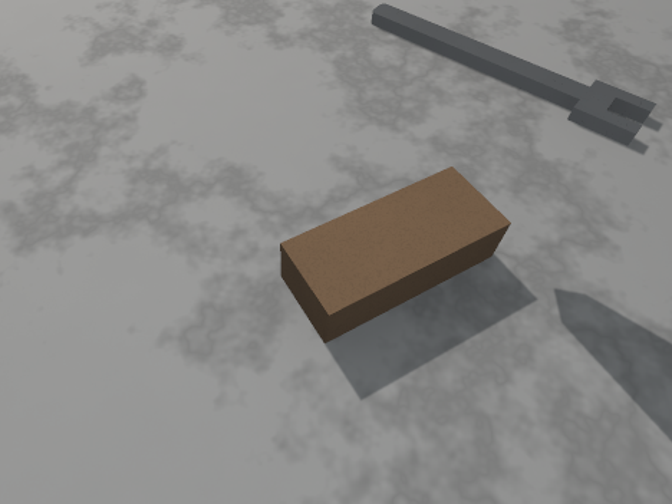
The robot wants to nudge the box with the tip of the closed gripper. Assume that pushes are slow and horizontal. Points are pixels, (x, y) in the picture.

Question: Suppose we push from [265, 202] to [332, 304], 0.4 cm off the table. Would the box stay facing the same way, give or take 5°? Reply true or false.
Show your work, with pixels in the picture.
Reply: In the picture, it goes mostly down.
The center of mass is at [391, 250]. Projected to the push's height, it's at [388, 260].
The push's line passes left of the center of mass.
Pushing down, left of the center of mass, turns it counterclockwise.
Answer: false
